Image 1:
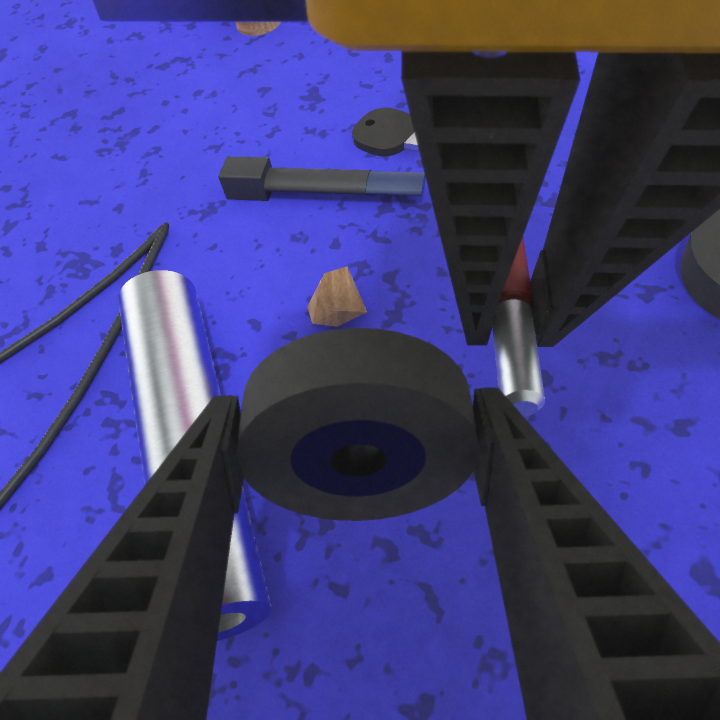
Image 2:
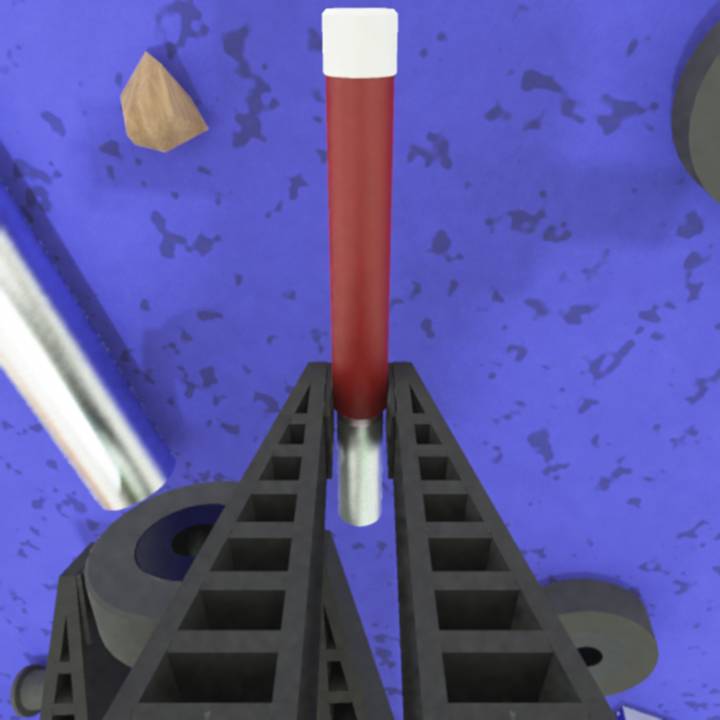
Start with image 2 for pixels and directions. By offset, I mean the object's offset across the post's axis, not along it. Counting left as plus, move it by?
-32.8 mm
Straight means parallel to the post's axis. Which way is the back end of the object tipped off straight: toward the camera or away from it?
The back end is tipped toward the camera.
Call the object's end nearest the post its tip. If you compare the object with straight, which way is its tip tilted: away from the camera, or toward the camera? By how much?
Away from the camera, 6 degrees
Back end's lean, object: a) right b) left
a
